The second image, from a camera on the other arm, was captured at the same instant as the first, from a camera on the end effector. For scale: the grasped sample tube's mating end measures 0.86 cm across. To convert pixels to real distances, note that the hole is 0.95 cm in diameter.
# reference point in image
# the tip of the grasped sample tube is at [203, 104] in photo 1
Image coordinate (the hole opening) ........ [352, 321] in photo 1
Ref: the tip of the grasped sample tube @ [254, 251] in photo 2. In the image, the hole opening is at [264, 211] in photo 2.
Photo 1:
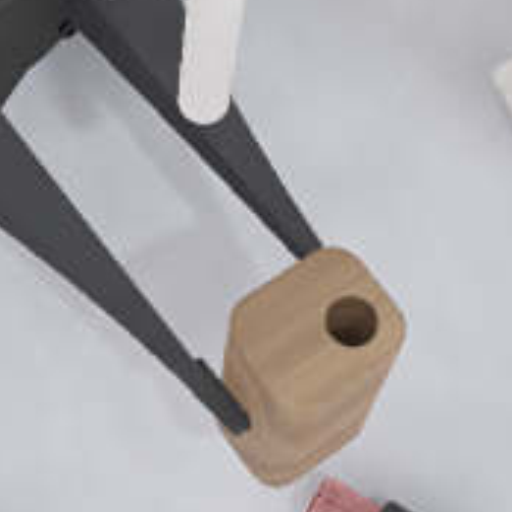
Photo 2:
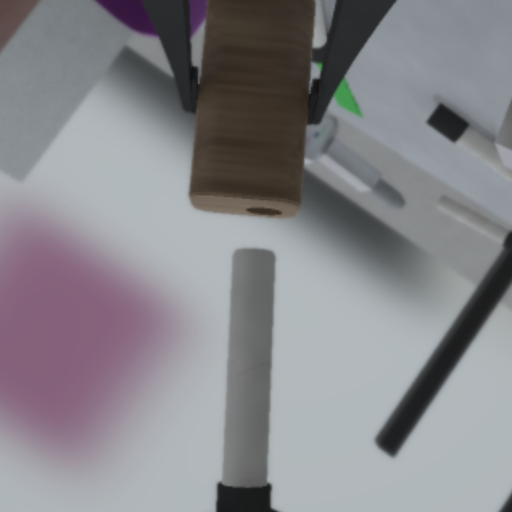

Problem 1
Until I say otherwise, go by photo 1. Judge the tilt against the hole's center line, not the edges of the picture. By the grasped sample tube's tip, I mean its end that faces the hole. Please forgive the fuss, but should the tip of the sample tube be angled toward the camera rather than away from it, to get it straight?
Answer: No
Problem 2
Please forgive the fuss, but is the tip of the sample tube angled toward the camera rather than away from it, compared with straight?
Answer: Yes
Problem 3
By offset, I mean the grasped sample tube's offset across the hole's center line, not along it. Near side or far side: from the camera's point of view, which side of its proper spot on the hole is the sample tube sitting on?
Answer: Far side
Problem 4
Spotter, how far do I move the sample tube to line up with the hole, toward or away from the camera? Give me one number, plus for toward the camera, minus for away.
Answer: +27.0 mm
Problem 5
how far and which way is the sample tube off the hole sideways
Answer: 32.7 mm left
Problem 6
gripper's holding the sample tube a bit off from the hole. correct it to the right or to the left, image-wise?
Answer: to the right
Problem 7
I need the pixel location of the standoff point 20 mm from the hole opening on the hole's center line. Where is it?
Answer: [368, 277]
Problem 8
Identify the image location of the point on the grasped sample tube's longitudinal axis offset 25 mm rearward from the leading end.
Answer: [213, 20]
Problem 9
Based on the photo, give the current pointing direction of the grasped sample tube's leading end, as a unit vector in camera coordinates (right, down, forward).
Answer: [-0.13, 0.48, 0.87]
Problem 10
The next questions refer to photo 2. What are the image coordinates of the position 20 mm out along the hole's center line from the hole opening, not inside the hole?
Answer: [257, 289]
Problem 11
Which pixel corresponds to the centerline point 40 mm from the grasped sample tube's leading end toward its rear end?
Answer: [245, 460]
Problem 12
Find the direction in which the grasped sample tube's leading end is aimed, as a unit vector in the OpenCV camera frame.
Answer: [0.03, -0.99, 0.16]
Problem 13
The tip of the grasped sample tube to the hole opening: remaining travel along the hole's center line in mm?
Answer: 16.2 mm
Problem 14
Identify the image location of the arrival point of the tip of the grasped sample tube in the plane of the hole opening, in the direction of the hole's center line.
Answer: [261, 170]
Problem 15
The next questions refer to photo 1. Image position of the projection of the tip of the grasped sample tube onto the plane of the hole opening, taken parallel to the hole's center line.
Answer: [199, 147]
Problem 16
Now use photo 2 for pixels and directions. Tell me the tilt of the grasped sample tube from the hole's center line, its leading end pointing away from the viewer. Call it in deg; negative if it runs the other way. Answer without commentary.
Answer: 1
